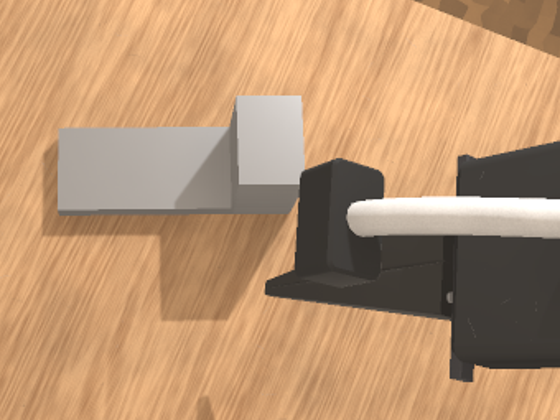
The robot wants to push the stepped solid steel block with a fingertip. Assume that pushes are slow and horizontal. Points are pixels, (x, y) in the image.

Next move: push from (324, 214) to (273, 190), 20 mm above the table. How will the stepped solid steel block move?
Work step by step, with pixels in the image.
In the image, it goes mostly left.
The center of mass is at (217, 162).
The push's line passes through the center of mass.
Pushing left, through the center of mass, slides it with almost no turn.
Answer: It slides along with almost no turn.
